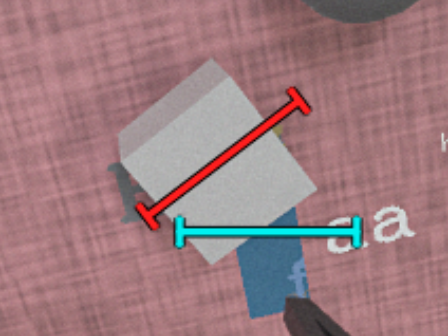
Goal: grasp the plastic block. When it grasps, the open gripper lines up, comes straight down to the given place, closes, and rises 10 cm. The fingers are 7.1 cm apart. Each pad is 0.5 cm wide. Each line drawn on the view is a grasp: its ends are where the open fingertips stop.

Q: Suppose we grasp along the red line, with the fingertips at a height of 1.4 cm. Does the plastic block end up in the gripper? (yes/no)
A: yes
